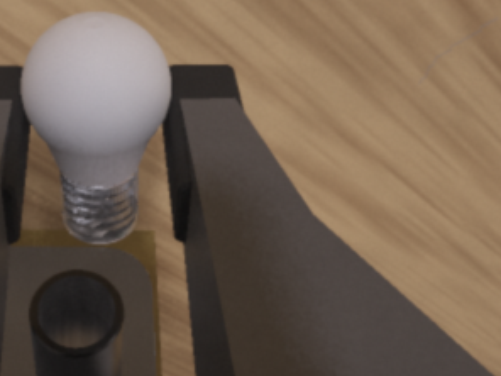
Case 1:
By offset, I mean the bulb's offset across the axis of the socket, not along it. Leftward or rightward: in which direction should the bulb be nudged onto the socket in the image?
Leftward
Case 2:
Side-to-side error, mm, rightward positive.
4.1 mm
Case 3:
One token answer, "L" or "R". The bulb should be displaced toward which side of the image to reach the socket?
L
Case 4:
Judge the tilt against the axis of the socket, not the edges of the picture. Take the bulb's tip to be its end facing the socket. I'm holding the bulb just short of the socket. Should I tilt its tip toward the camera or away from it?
Away from the camera.
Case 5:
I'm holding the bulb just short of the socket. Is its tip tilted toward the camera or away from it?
Toward the camera.
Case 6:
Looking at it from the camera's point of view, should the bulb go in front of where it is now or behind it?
front
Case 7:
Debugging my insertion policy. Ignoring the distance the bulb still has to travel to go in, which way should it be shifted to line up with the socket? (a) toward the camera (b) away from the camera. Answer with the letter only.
a
